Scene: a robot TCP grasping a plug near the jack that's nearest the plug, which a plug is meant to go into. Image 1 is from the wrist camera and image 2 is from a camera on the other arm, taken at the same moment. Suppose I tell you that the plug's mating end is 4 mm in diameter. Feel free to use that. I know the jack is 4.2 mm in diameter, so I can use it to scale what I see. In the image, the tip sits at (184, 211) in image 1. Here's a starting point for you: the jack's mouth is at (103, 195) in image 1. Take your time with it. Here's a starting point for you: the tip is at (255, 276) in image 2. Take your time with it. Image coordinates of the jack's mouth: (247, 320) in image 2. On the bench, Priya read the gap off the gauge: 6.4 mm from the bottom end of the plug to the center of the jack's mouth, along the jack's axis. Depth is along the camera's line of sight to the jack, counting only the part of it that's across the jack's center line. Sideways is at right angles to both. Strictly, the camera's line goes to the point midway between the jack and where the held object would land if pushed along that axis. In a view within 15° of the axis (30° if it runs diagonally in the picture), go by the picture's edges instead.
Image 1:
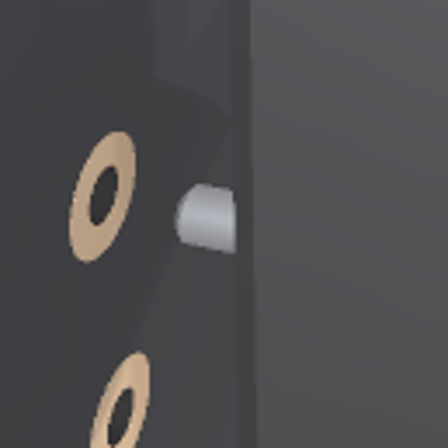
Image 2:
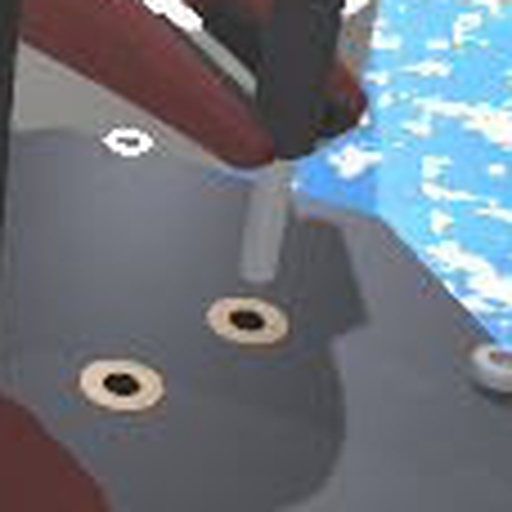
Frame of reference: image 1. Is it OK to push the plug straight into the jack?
Yes. It's lined up and straight, so guide it straight in.

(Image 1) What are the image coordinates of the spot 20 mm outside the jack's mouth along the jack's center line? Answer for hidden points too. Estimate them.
(362, 247)

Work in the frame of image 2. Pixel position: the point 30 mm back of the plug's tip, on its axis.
(299, 45)

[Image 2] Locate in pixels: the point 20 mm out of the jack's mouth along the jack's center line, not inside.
(274, 175)

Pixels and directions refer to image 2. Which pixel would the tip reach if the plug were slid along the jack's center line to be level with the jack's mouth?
(247, 320)

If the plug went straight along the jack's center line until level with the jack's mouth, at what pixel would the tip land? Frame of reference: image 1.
(103, 195)
